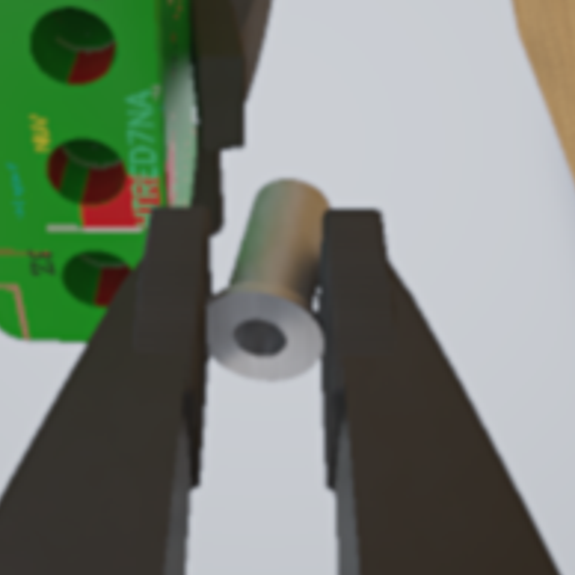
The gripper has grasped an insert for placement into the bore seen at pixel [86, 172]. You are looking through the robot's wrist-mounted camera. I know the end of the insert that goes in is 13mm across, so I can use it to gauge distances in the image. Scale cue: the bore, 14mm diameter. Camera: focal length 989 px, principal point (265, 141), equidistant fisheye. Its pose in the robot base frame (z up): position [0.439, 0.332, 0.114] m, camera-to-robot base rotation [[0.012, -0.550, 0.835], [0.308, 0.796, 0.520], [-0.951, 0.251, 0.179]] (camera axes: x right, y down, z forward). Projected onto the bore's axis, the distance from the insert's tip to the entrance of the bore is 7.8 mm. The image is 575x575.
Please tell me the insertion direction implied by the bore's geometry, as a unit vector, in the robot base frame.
[1.00, 0.00, 0.01]
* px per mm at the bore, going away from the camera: 4.8
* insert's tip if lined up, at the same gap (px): (78, 200)

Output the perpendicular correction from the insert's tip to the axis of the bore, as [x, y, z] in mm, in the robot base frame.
[-0.3, -12.3, 32.2]

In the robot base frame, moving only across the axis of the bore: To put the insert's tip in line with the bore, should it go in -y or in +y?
-y
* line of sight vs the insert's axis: 39 degrees

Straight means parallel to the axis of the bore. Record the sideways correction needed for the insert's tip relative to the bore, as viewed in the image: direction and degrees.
Left, 10°

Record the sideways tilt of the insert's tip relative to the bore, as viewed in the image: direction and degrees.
Right, 10°

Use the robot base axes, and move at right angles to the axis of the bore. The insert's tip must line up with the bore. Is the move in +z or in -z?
+z
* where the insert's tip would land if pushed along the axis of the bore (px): (291, 182)
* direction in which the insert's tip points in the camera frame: [0.17, -0.55, 0.82]
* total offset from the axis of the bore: 34.5 mm
